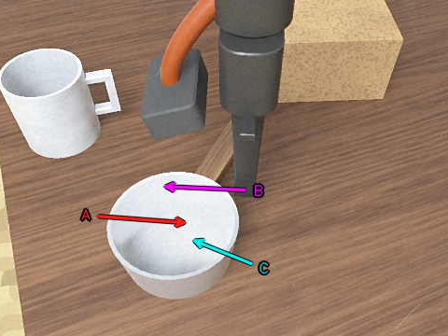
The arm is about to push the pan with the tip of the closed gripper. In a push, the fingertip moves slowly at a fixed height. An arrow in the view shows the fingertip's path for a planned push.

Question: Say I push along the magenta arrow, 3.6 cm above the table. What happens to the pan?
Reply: It slides, and turns counterclockwise by about 35° (seen from above).
